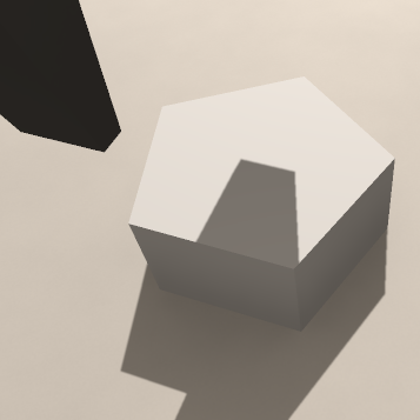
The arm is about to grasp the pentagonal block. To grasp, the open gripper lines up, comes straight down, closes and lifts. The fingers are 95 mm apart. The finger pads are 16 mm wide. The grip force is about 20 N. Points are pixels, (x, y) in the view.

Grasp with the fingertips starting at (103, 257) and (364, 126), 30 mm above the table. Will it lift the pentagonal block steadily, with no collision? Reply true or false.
true
